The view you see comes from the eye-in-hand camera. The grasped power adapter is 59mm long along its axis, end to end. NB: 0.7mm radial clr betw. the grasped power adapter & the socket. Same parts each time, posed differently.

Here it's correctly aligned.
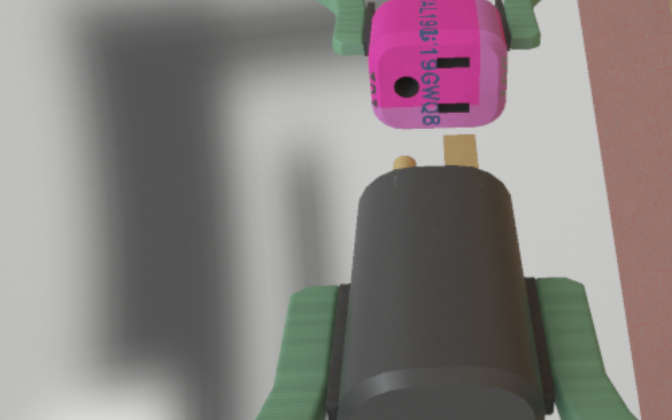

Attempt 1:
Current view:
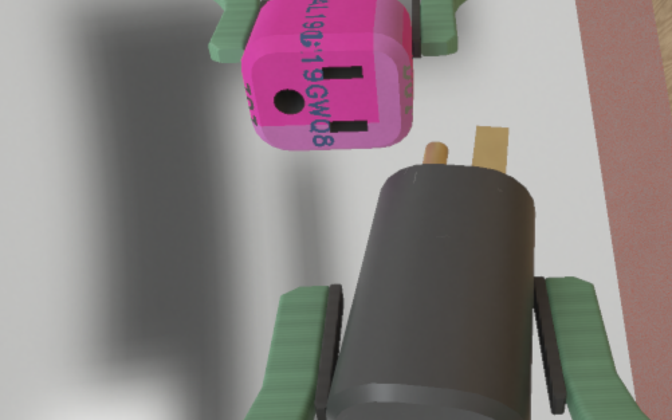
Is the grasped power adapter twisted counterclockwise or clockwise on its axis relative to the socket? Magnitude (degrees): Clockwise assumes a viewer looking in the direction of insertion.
0°
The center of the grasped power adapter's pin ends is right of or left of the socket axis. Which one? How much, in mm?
29 mm right
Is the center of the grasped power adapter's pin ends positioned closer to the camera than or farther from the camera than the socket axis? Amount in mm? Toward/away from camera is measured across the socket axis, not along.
8 mm farther
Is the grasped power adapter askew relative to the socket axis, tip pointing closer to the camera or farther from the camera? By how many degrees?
6° closer
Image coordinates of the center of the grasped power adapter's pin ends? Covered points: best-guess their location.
[466, 150]

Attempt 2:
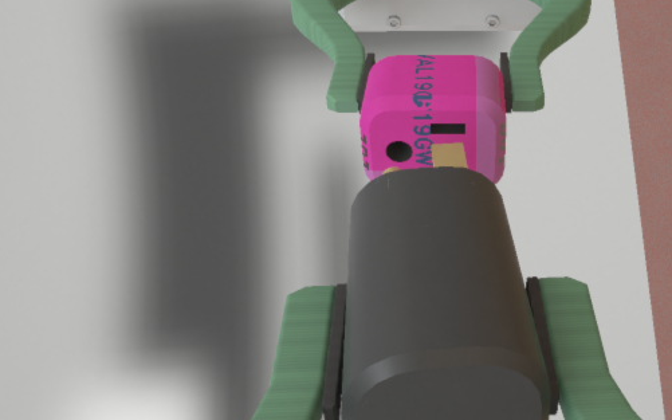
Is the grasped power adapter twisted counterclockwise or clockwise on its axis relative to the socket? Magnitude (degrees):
0°
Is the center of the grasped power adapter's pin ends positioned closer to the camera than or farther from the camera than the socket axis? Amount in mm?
5 mm closer
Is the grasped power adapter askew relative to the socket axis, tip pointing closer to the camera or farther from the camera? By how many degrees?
5° farther
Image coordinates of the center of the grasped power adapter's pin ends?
[422, 173]

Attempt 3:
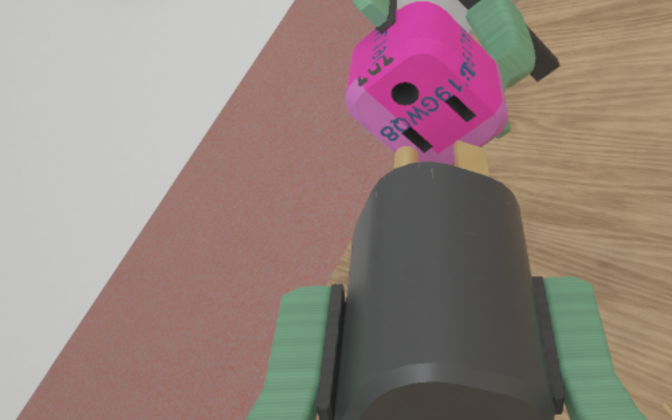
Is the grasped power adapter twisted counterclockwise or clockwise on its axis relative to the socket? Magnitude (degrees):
27° counterclockwise
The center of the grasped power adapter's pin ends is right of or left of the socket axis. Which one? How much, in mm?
2 mm right
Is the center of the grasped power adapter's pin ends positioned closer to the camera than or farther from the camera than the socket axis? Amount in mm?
2 mm farther
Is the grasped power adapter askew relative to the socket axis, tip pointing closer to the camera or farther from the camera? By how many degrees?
0°
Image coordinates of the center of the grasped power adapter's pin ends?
[433, 162]

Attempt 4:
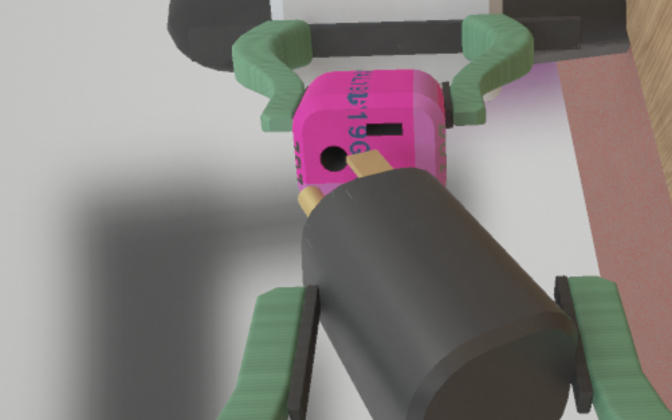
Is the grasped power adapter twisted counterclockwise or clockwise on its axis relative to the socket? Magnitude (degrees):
2° clockwise
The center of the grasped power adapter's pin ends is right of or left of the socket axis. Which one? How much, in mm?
4 mm left
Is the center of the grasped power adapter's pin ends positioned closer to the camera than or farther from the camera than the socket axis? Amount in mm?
3 mm farther
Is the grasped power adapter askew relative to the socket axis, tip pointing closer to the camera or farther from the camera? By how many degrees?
2° closer
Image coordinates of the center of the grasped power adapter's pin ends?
[337, 187]

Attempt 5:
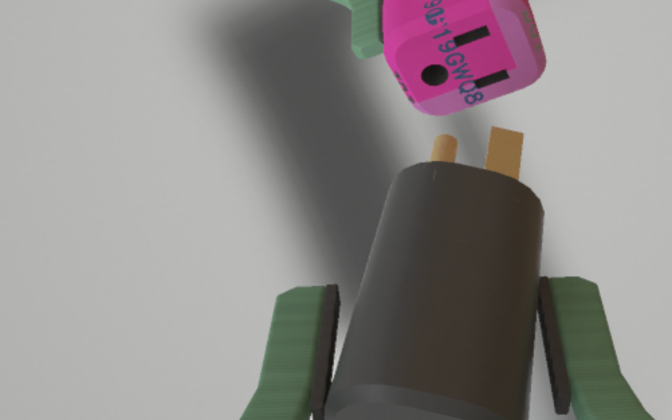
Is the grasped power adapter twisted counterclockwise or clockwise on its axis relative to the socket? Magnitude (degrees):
30° clockwise
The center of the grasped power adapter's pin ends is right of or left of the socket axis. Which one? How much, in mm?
1 mm right
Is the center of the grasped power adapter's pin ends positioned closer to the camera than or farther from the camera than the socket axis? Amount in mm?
5 mm farther
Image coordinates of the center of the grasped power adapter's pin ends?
[475, 147]

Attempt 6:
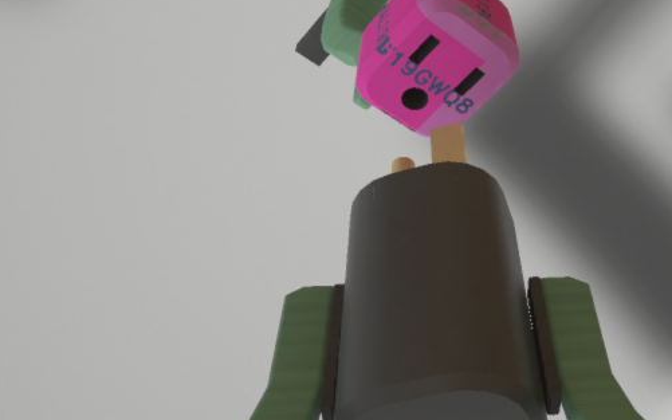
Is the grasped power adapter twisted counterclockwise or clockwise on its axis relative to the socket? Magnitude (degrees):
33° clockwise
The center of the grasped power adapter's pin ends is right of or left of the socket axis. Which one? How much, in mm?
1 mm left
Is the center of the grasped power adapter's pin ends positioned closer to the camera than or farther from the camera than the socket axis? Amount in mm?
6 mm farther
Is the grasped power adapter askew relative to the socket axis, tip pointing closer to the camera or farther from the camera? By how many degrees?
2° closer
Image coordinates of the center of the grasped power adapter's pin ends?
[431, 156]

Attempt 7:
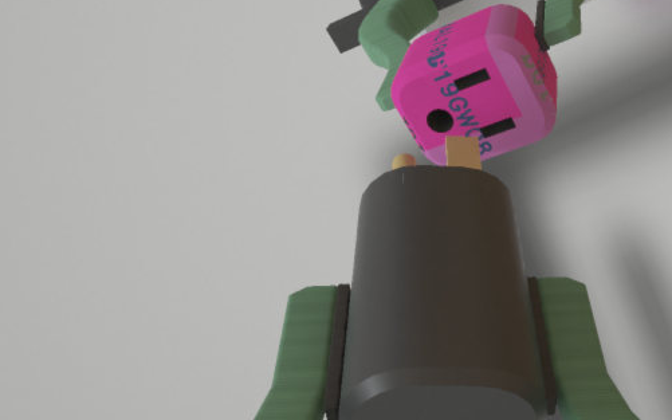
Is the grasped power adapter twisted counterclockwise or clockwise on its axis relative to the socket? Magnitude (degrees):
32° clockwise
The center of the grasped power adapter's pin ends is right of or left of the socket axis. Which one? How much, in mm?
3 mm left
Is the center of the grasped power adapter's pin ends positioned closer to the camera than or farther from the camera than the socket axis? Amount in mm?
5 mm farther
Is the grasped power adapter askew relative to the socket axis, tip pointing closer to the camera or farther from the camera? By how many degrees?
3° closer
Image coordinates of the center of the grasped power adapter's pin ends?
[433, 162]
